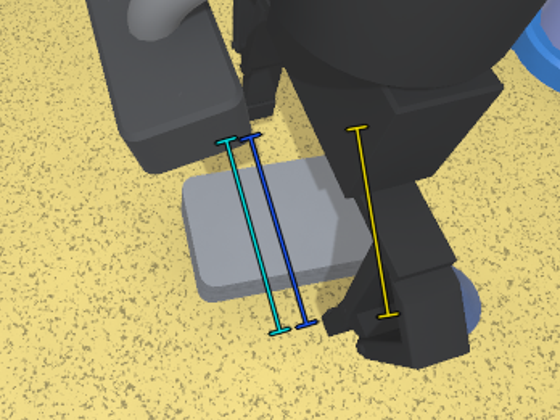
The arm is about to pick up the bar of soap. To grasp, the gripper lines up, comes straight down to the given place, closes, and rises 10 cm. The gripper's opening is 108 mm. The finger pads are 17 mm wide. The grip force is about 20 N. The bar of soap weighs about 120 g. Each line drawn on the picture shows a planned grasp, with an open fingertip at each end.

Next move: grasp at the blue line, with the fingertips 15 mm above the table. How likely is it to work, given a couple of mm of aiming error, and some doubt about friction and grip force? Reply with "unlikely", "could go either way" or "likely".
likely
